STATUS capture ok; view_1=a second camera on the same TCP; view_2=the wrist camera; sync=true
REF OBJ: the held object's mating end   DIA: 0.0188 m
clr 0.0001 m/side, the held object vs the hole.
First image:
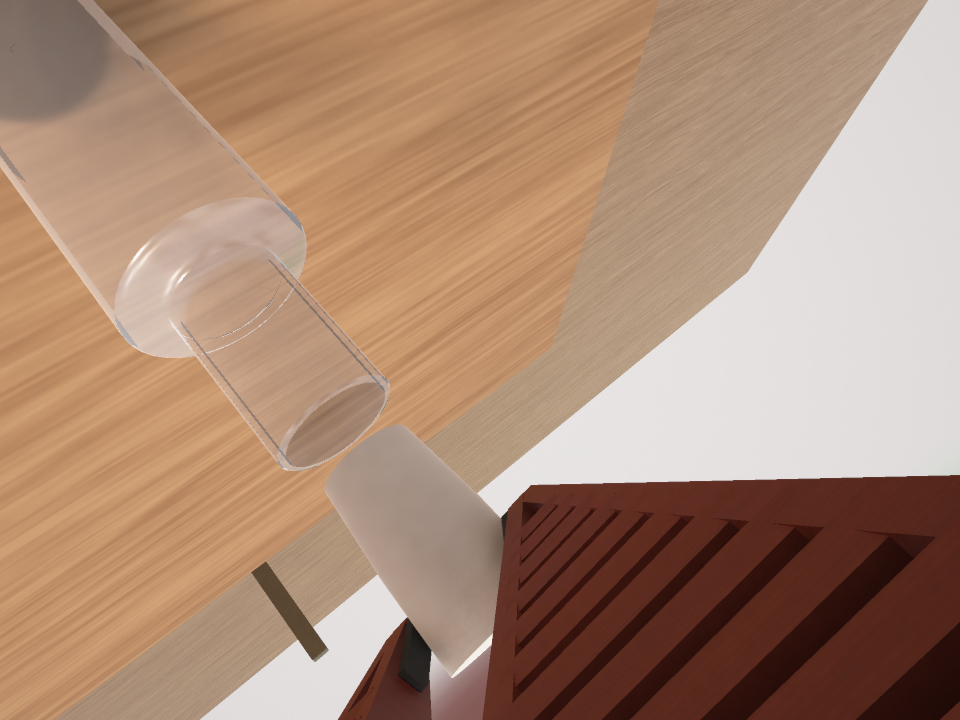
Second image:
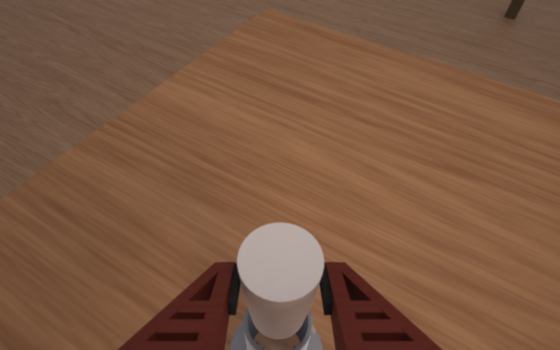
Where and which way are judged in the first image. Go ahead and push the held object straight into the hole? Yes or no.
Yes. It's lined up and straight, so push it straight in.
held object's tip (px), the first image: (367, 460)
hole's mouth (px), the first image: (337, 425)
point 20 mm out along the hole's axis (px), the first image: (415, 518)
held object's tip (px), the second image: (278, 310)
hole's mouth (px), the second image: (277, 320)
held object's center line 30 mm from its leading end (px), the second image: (280, 263)
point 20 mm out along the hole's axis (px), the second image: (279, 294)
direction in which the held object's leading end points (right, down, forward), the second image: [-0.02, 0.65, 0.76]
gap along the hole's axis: 8.0 mm
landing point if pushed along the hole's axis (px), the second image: (277, 320)
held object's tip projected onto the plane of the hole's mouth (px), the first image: (338, 425)
